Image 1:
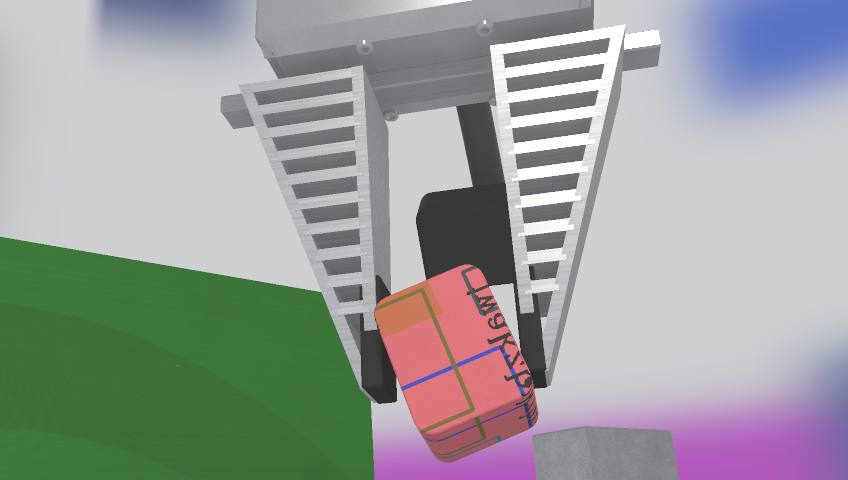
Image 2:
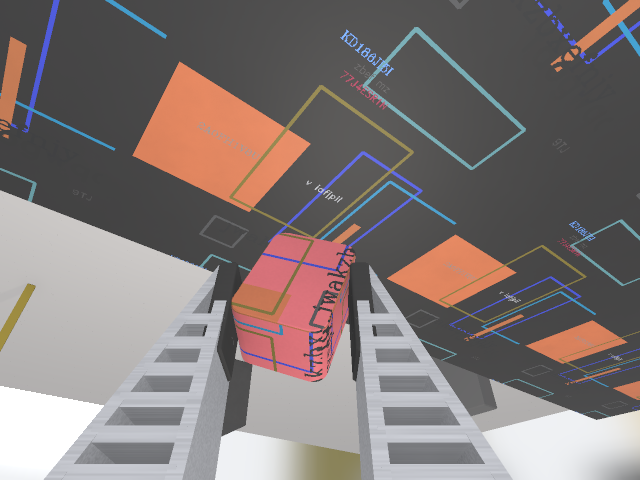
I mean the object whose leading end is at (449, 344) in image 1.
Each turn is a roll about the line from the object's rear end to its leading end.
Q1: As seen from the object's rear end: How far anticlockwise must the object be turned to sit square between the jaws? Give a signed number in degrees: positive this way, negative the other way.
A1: +18

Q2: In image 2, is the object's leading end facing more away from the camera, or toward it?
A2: away

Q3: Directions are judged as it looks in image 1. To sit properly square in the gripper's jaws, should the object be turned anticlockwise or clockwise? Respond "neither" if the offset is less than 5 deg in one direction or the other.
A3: clockwise
